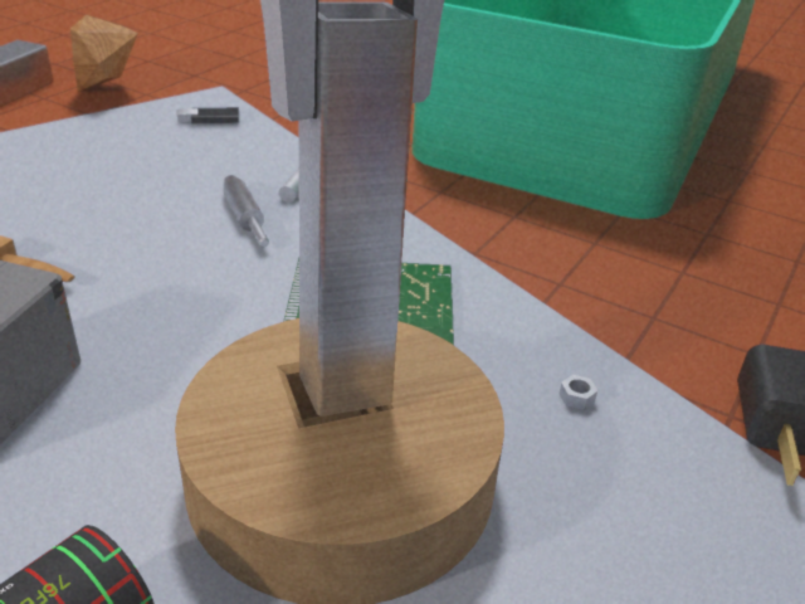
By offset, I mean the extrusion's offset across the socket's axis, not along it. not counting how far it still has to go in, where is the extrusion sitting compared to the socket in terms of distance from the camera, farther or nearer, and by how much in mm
nearer, 3 mm
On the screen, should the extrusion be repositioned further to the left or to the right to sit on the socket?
It should be repositioned further to the left.
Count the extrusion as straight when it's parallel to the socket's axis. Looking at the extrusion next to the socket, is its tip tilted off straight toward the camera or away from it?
Its tip is tilted off toward the camera.
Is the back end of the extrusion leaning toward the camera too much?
No
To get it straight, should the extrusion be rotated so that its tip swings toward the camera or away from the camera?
Away from the camera
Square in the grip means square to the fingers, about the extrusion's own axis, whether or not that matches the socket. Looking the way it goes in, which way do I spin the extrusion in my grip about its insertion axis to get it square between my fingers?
Counterclockwise
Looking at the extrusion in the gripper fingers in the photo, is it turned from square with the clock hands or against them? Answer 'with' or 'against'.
with
